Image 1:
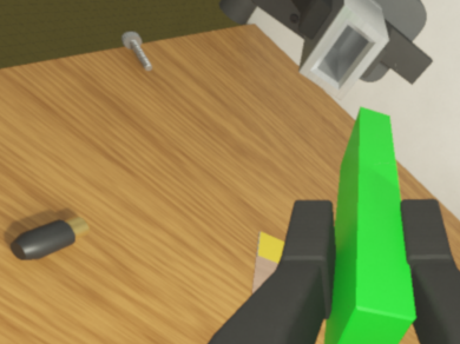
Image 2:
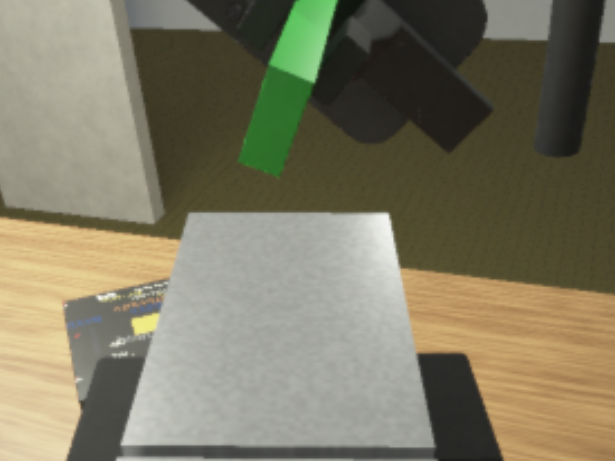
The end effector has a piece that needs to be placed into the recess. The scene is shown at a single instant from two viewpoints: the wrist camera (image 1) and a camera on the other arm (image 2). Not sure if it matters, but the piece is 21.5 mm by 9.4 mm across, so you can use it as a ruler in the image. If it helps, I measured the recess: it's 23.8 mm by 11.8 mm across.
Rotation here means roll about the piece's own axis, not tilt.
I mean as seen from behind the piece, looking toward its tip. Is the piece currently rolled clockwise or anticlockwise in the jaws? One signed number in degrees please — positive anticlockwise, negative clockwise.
-19

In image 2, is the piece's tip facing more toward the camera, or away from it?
toward

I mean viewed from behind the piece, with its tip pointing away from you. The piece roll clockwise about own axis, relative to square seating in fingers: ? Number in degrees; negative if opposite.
19

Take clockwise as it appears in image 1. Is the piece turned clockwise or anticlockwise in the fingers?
clockwise
